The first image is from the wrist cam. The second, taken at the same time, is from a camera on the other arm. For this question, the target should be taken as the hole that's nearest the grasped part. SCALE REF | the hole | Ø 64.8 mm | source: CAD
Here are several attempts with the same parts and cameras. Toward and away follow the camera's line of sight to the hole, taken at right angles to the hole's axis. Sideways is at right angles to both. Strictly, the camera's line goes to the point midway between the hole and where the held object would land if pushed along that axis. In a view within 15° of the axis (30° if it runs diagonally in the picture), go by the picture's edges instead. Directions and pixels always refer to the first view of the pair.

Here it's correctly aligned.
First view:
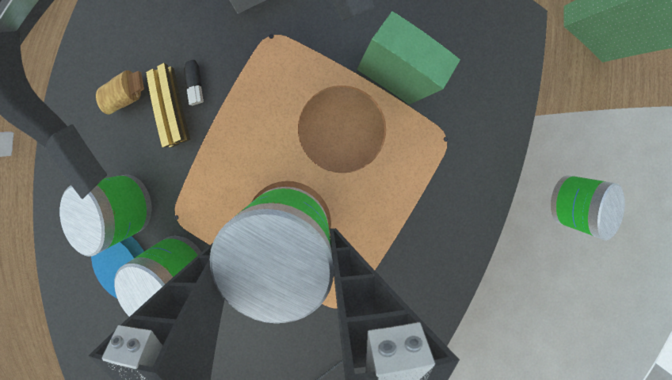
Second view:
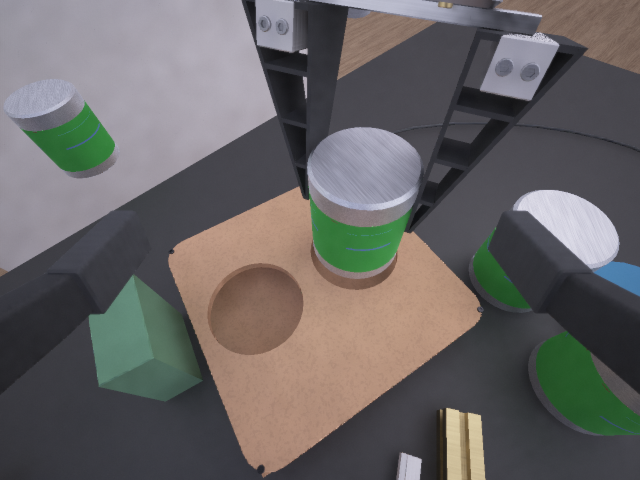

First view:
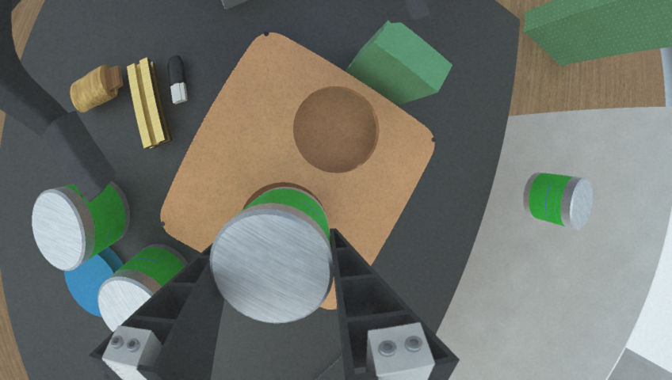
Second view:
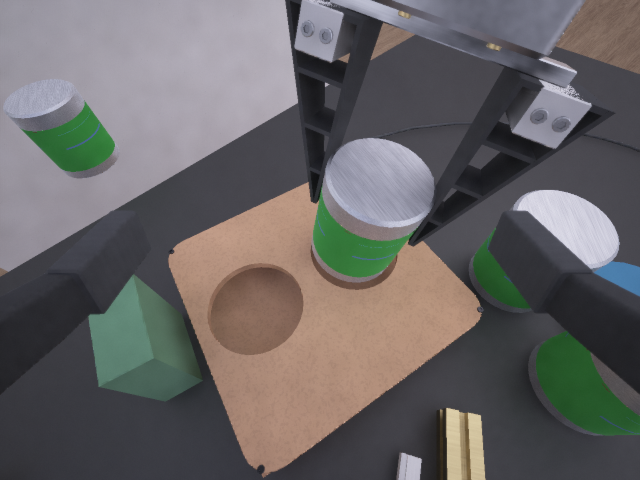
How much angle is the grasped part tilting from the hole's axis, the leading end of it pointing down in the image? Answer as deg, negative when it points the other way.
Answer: -1
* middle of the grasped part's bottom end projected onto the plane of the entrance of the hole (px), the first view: (286, 225)

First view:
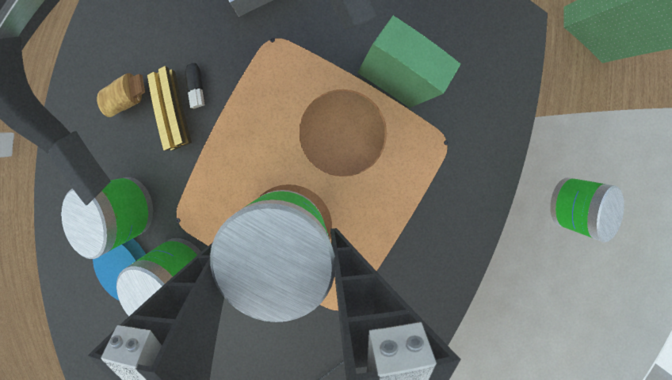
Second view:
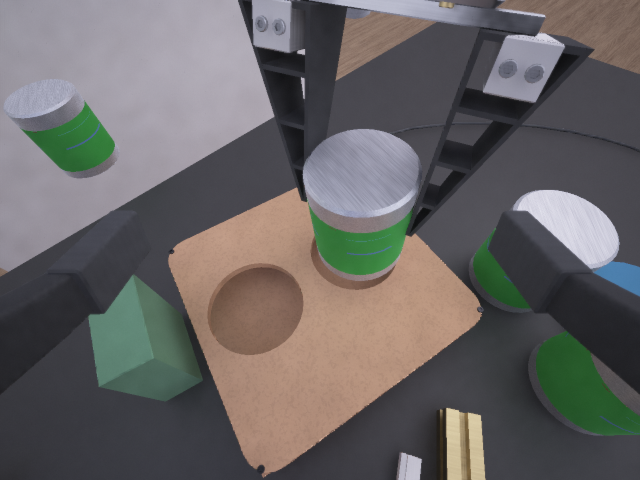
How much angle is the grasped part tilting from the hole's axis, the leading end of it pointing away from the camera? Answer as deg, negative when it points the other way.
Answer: 4
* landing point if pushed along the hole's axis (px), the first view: (285, 226)
